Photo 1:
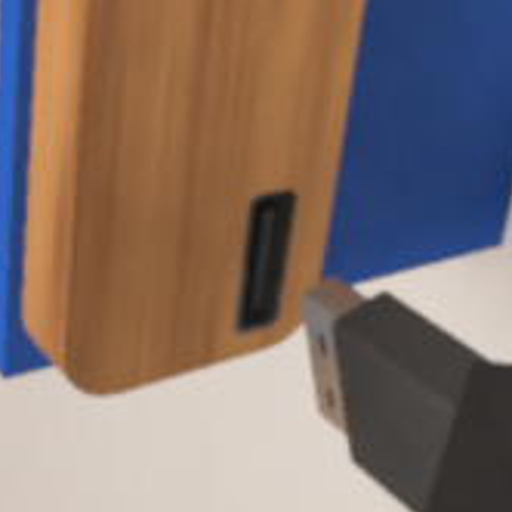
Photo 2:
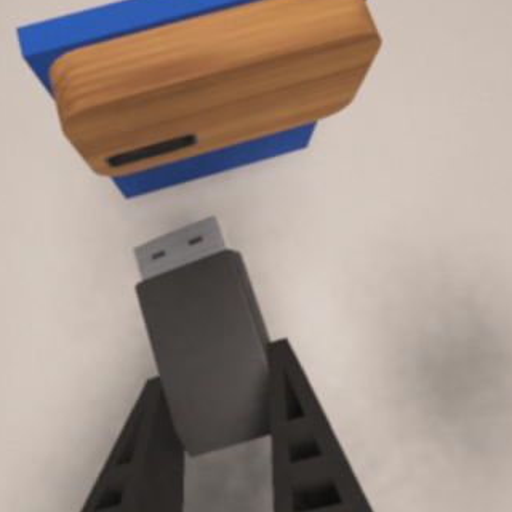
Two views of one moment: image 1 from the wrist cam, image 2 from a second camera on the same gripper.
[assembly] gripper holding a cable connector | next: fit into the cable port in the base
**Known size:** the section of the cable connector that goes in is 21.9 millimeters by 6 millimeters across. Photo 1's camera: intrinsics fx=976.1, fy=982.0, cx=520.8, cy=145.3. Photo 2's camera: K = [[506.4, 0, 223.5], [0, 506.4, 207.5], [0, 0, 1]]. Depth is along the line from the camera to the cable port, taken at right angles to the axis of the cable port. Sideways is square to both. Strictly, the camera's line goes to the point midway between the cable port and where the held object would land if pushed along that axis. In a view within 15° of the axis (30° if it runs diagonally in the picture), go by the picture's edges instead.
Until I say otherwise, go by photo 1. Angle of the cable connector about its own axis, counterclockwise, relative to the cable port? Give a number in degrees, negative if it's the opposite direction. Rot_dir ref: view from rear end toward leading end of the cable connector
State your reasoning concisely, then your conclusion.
Across its leading end, its midline runs from [308, 357] to [343, 335]
Matched to the cable port, that would run from [308, 352] to [343, 340]
So it's rolled about 17° counterclockwise
=> 17
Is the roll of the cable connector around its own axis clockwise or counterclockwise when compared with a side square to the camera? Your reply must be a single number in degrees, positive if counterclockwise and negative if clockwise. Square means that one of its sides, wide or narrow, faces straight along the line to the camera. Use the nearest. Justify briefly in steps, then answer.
Across its leading end, its midline runs from [308, 357] to [343, 335]
Square to the camera, that would run from [312, 364] to [340, 328]
So it's rolled about 31° clockwise
=> -31
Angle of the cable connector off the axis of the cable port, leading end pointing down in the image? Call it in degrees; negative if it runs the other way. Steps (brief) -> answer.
Leading end at [326, 346]
20 mm back along its center line: [424, 421]
If it were straight, that would be at [422, 425]
The difference has a component of 4.5 px up in the image
At about 8.4 px/mm, that's 4.5 / 8.4 = 0.5 mm
Its rear end leans asin(0.5 / 20) = 1° that way, so its leading end points down in the image
=> 1
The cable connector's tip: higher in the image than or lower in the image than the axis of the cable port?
lower
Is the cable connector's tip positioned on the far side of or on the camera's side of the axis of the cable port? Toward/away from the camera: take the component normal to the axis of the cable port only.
camera's side
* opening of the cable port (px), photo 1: [265, 263]
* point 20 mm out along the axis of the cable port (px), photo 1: [342, 324]
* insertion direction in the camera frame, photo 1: [-0.72, -0.37, 0.59]
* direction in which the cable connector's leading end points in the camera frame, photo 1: [-0.73, -0.34, 0.59]
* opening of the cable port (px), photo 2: [151, 151]
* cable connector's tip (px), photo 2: [176, 232]
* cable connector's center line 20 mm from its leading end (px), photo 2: [202, 314]
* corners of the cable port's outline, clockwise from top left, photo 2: [106, 158], [192, 134], [194, 144], [112, 167]
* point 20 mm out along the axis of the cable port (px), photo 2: [171, 222]
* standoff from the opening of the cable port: 24.3 mm
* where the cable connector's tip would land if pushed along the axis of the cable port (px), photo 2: [151, 141]
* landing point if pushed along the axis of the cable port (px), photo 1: [230, 267]
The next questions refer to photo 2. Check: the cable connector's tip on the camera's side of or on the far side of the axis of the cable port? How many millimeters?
6.2 mm to the camera's side
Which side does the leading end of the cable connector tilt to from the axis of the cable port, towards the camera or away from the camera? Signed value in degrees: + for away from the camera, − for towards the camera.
-1
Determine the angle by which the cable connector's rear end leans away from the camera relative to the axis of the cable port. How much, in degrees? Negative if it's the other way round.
1
